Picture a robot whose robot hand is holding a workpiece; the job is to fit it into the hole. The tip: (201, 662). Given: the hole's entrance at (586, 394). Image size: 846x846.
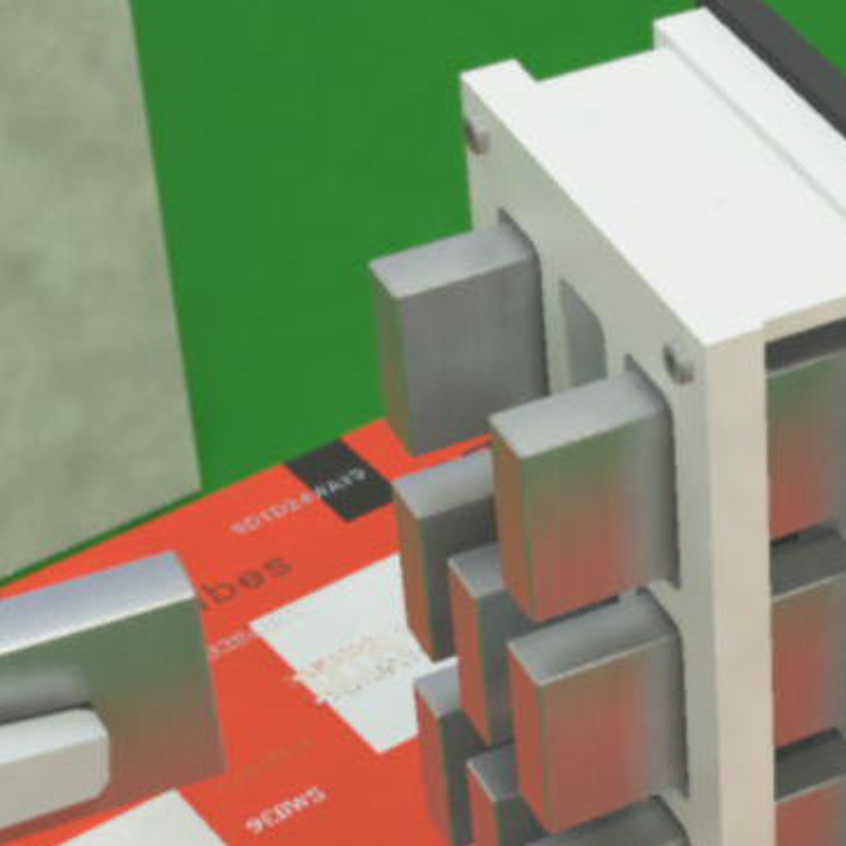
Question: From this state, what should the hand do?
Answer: Tilt the workpiece's tail end 2 deg to the near side, pivoting on its tip. Twist it 3 deg clockwise, as seen from its tail end. Move the workpiece 15.3 mm toward the top of the picture and 20.2 mm to the far side. Then slide it straight in.
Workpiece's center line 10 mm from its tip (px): (111, 689)
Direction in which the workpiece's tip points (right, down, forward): [0.90, -0.25, 0.37]
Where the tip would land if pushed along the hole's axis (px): (679, 498)
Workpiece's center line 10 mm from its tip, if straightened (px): (112, 692)
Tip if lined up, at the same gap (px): (127, 542)
